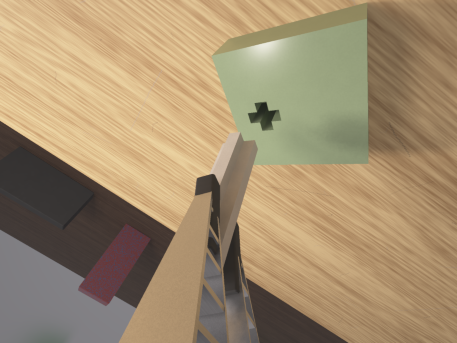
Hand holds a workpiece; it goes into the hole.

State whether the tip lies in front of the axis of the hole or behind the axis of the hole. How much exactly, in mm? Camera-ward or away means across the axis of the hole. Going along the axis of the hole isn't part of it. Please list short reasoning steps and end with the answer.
Tip at [240, 145], hole at [264, 116]
Gap along the axis ≈ 27.3 mm
Pushed straight in, it lands at [254, 117]
Its miss has a component of 5.2 px away from the viewer
Scale that way ≈ 1.4 px/mm
Offset = 5.2 / 1.4 = 3.7 mm
=> Behind, 3.7 mm

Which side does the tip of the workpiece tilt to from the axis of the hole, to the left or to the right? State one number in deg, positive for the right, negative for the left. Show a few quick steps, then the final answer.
Tip at [240, 145]
30 mm back along its center line: [225, 187]
If it were straight, that would be at [219, 185]
The difference has a component of 5.9 px to the right
At about 2.19 px/mm, that's 5.9 / 2.19 = 2.7 mm
Its back end leans asin(2.7 / 30) = 5° that way, so its tip points to the left
=> -5

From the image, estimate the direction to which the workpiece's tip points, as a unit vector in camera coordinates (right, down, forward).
[0.27, -0.70, 0.67]

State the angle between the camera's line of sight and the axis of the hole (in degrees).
35°

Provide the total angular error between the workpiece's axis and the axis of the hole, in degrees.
5°
